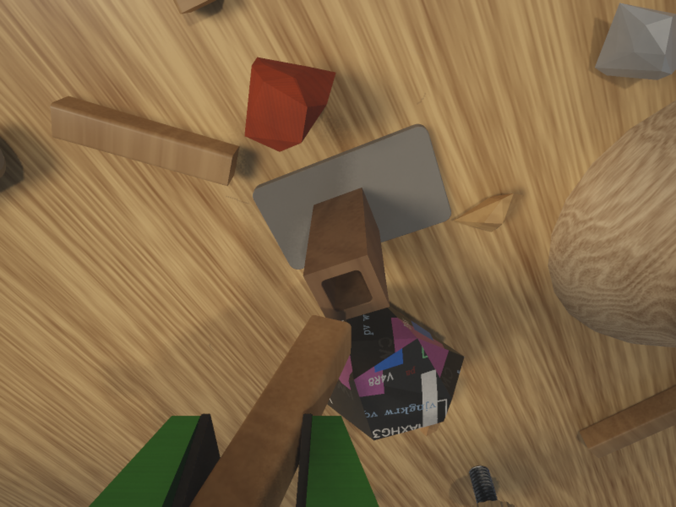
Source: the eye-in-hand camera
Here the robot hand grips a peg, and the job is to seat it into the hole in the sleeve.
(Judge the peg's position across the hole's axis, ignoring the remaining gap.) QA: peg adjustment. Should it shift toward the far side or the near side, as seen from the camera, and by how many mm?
Near side, 7 mm

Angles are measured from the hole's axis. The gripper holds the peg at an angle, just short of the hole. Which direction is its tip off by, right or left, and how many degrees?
Right, 19 degrees

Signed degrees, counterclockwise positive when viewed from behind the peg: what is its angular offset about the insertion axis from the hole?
-22

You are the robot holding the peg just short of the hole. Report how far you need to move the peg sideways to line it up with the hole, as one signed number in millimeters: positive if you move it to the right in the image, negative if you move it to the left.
+4 mm

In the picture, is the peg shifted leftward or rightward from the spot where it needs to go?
It's shifted leftward.

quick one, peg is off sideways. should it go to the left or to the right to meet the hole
to the right
